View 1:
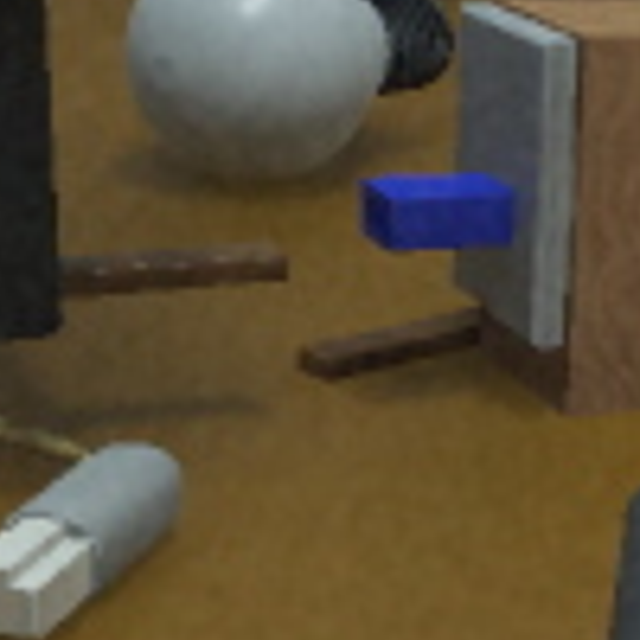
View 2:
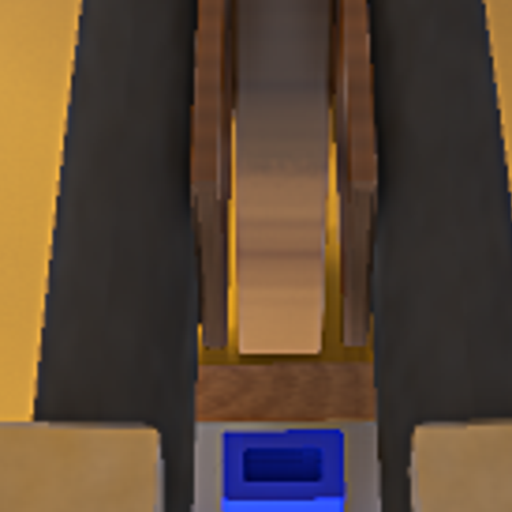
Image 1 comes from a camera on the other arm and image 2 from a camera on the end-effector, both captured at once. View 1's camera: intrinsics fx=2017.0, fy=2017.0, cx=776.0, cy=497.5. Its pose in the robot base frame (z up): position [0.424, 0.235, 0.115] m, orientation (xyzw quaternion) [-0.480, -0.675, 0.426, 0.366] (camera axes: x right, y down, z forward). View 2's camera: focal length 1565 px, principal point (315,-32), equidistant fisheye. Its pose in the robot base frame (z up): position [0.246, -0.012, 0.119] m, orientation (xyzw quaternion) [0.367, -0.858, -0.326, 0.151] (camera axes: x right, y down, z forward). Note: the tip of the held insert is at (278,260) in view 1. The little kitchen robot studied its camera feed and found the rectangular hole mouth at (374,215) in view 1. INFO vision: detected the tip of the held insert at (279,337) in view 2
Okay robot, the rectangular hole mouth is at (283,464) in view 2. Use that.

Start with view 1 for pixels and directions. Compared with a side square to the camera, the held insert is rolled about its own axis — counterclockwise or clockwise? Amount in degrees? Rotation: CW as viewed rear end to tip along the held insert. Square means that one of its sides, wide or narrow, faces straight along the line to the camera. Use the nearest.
Unclear from this view: probably between 43° clockwise and 10° counterclockwise. A closer look or another angle would help.
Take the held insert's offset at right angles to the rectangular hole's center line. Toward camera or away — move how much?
1.6 mm toward the camera.
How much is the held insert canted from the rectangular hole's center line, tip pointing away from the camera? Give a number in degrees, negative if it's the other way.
-1
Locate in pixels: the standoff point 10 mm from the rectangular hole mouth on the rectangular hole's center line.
(313,218)
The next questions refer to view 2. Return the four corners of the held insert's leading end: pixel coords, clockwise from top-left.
(238,320), (320,320), (321,353), (237,353)
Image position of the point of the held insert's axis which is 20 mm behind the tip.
(280,214)
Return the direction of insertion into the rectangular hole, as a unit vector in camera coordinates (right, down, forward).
[-0.01, 0.74, 0.67]
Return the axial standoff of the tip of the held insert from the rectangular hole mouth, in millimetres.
15.7
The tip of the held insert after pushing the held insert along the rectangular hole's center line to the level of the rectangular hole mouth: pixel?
(280,415)
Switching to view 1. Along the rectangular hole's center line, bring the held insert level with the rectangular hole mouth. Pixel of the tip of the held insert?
(374,254)
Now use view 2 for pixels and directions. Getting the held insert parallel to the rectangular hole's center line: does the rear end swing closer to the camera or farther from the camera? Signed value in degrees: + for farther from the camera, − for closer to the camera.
-1
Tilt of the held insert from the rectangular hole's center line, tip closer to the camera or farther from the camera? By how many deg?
1° closer
